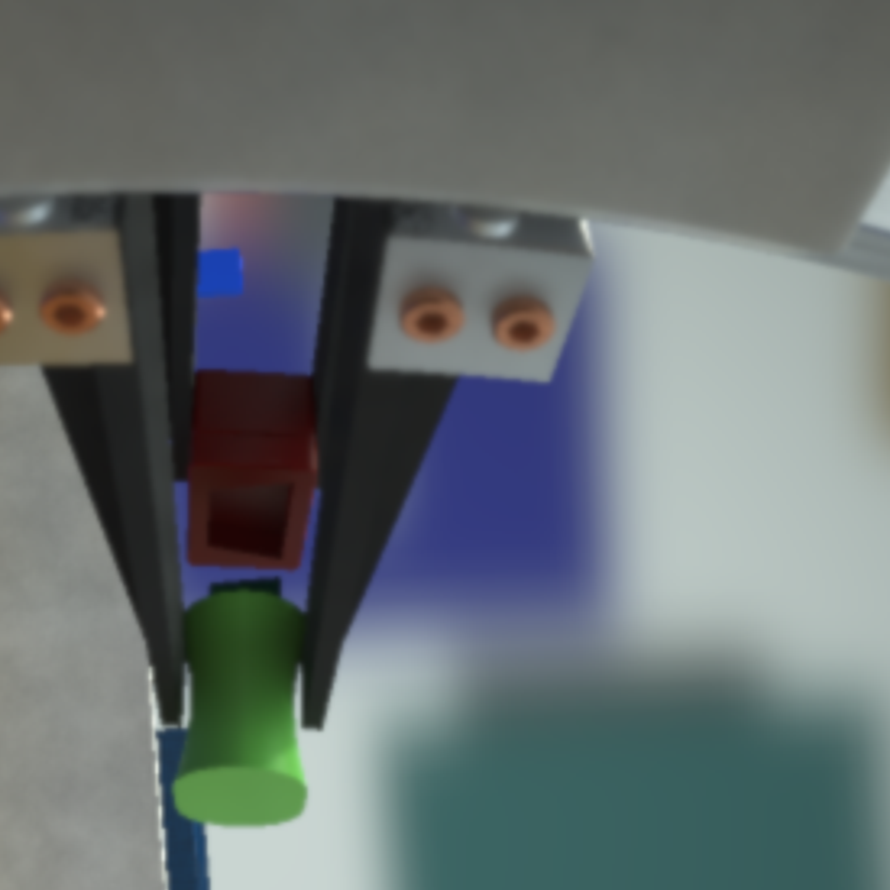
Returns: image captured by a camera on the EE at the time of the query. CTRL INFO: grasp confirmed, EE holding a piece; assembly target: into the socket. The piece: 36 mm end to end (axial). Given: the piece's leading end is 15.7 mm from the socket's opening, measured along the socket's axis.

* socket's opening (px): (247, 521)
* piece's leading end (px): (244, 603)
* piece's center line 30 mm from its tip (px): (241, 765)
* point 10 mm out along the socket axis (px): (247, 566)
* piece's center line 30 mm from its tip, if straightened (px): (241, 761)
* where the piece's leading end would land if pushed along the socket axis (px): (246, 531)
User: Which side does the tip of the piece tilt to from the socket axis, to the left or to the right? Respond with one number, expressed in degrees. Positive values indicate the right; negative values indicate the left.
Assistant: 0
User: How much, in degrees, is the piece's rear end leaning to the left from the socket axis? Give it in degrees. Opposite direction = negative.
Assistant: 0
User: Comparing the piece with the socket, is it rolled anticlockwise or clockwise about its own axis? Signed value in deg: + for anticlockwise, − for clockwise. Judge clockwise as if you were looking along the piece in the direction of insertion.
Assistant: 3
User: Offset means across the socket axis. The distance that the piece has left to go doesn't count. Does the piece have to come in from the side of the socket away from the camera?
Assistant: Yes
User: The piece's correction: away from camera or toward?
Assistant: Toward the camera.
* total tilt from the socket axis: 3 deg
